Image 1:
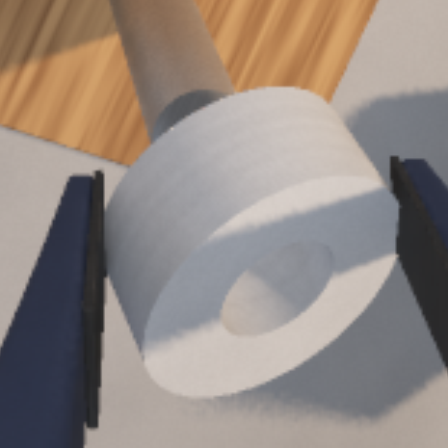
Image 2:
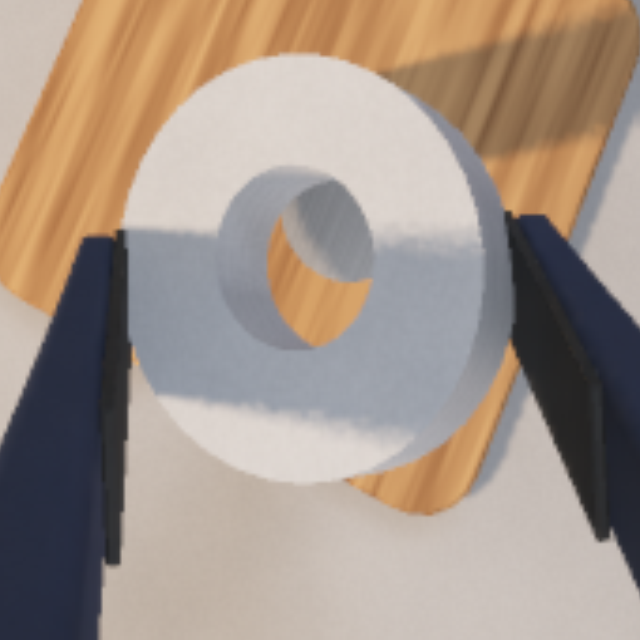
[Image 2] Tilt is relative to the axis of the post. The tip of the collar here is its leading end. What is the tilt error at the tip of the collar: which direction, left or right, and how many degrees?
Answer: Right, 14.1°

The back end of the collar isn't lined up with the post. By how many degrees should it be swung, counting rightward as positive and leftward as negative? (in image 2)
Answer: +14.1°

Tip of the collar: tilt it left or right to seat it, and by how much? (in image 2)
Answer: Left by 14.1°

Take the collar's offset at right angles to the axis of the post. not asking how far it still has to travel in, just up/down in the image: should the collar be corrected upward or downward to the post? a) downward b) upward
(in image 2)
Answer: b

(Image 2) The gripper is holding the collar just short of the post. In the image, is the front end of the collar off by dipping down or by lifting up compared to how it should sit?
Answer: down

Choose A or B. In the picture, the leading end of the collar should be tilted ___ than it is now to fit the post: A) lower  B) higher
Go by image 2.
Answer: B
